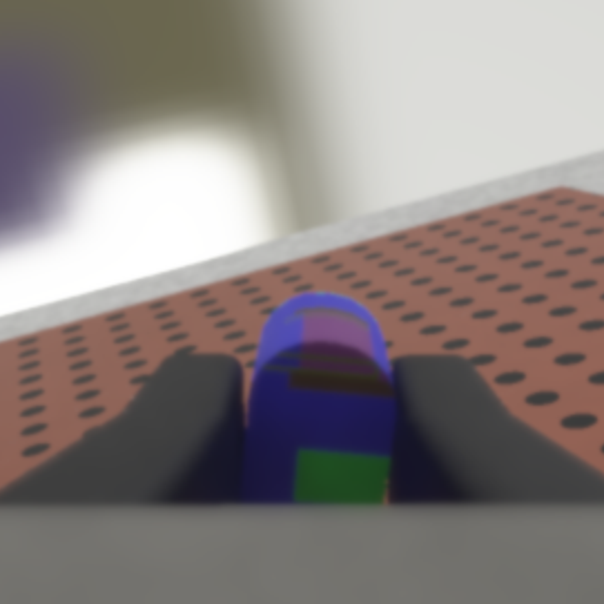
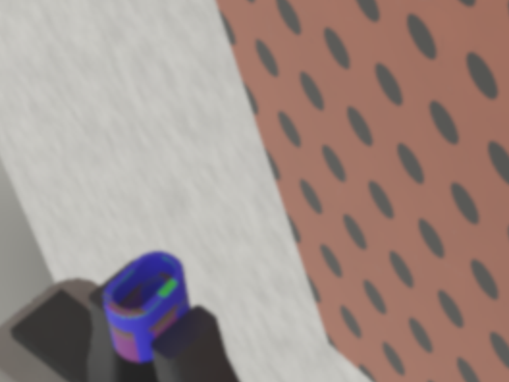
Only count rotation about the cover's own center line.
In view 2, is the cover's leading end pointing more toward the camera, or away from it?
Toward
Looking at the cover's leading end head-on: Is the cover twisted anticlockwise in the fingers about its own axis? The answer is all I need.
Yes
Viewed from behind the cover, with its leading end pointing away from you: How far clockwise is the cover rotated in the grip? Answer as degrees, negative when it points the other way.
5
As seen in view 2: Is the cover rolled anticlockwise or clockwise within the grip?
Anticlockwise
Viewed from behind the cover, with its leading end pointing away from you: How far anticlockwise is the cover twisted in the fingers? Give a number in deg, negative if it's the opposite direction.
-5
